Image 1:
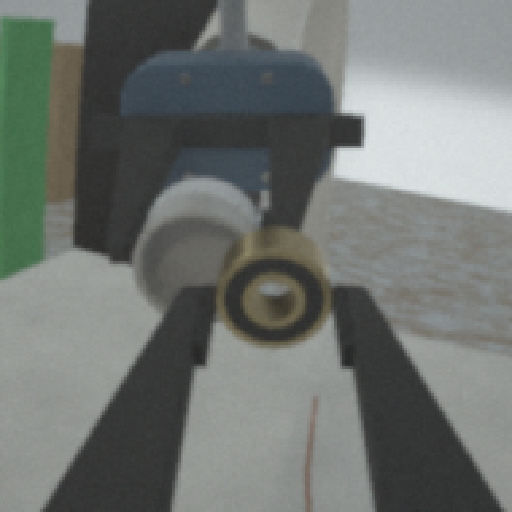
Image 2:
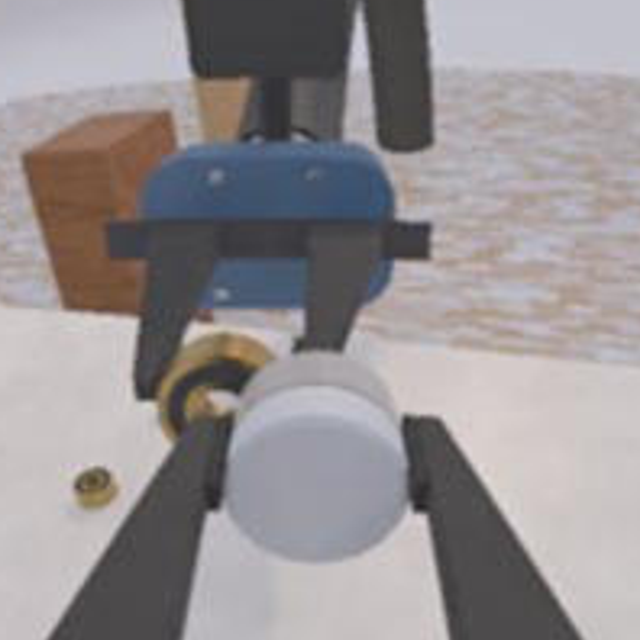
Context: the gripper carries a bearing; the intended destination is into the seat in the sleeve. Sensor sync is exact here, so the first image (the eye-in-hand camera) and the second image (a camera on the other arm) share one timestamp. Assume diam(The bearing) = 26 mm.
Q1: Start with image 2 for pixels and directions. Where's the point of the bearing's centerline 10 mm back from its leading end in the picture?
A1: (226, 389)
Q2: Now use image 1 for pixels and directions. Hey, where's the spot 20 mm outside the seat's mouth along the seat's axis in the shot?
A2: (185, 316)
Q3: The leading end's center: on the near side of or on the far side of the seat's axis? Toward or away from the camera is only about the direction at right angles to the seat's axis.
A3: Near side
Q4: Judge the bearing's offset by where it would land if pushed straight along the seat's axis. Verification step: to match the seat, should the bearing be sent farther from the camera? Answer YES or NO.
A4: YES
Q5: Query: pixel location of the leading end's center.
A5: (274, 277)
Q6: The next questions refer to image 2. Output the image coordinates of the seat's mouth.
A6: (316, 424)
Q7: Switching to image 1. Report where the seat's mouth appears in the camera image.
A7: (195, 271)
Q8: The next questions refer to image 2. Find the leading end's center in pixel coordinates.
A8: (220, 413)
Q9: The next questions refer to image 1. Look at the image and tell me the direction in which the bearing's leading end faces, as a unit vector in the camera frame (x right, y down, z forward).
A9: [0.01, -0.41, 0.91]
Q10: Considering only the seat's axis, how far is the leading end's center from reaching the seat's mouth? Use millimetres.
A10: 3.2 mm
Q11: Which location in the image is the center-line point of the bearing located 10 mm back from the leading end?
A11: (274, 299)
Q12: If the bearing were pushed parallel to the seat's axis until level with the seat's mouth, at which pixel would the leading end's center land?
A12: (273, 270)
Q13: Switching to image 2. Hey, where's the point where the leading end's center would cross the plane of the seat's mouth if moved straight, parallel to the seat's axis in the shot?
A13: (218, 422)
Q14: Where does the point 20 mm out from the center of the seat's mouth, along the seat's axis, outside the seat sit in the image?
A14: (317, 376)
